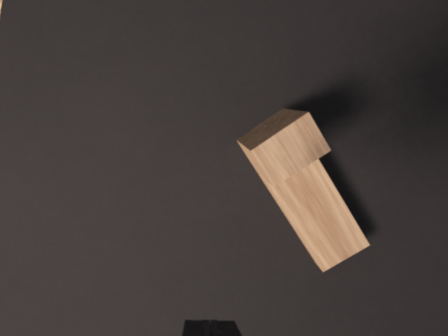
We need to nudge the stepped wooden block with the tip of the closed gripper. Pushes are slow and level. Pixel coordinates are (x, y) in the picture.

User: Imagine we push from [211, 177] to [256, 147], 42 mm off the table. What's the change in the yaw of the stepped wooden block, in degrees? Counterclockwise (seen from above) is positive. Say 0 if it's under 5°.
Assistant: -12

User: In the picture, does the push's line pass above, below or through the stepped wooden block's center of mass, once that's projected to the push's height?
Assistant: Above it

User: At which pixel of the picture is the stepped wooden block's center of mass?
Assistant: [296, 177]

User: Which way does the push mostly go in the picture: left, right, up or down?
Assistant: right
